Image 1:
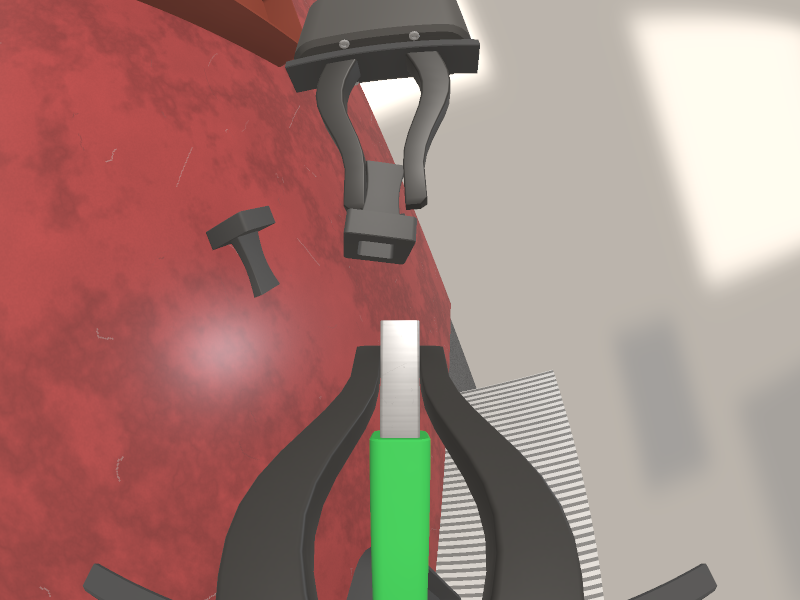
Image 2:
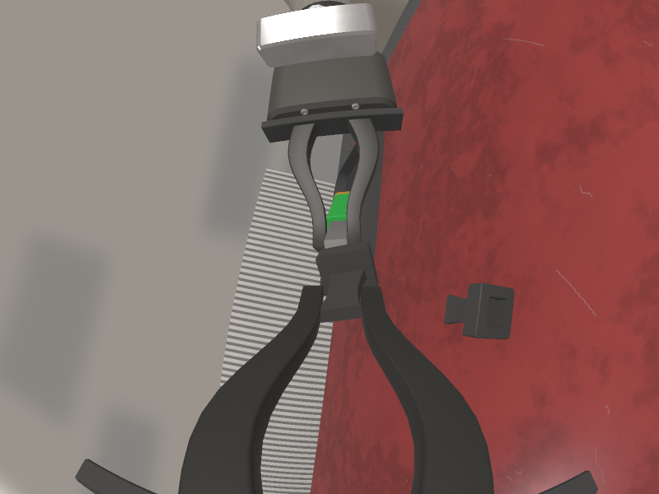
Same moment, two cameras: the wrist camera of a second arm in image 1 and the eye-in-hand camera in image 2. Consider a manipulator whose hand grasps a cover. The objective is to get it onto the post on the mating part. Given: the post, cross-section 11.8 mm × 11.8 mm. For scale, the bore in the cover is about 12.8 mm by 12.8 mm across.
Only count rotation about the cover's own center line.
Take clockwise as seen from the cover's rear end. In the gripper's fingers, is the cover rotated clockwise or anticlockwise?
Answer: Anticlockwise

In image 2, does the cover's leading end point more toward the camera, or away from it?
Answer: Away

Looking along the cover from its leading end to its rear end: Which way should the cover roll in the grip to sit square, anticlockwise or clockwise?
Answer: Anticlockwise

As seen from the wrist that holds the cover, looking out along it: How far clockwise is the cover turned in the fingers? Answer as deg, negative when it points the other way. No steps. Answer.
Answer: -15

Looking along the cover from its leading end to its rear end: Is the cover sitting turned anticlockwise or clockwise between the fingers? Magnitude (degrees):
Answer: Clockwise, 15°
